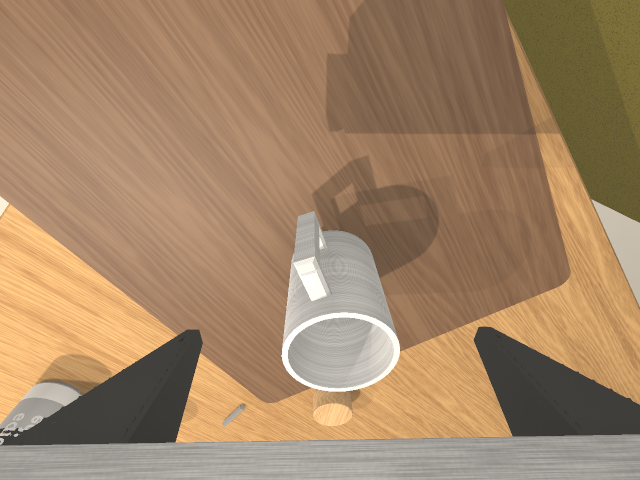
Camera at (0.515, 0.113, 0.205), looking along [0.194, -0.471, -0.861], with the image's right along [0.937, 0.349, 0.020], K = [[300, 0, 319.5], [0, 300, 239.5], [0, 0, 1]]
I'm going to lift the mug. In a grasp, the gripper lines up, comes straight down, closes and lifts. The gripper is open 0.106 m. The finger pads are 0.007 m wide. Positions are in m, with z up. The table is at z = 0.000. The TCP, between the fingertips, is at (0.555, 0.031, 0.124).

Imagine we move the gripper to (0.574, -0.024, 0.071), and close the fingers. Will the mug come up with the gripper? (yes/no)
yes

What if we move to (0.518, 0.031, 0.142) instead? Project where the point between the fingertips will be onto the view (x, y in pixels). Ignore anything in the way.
(235, 352)

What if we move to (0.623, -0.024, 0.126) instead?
(422, 439)

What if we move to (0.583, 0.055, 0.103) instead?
(419, 275)

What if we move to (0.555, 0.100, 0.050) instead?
(381, 123)

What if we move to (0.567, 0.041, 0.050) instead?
(356, 231)

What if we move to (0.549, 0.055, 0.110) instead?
(345, 262)

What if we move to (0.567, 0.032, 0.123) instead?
(369, 337)

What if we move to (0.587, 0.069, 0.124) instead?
(466, 283)
